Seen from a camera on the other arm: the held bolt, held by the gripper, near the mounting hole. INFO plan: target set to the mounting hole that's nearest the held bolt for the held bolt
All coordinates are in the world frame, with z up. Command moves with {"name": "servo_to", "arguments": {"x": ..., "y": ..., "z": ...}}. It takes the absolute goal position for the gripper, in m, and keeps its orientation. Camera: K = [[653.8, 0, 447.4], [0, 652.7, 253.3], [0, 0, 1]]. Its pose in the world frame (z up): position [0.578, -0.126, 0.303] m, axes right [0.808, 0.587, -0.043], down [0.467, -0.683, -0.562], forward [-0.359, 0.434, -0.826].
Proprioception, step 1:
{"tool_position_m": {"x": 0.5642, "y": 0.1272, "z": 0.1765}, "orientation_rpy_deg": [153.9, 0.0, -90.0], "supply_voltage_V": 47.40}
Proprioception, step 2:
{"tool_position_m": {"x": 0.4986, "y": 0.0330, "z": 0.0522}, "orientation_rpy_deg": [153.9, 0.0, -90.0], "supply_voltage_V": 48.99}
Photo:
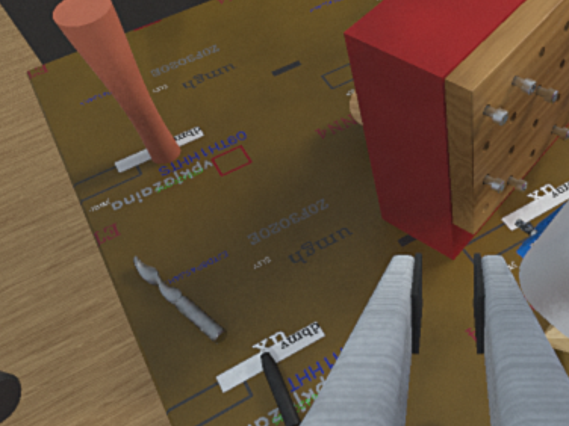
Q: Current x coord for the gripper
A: 0.4986 m

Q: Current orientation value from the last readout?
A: [153.9, 0.0, -90.0]

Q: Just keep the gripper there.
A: {"name": "servo_to", "arguments": {"x": 0.4986, "y": 0.0330, "z": 0.0522}}
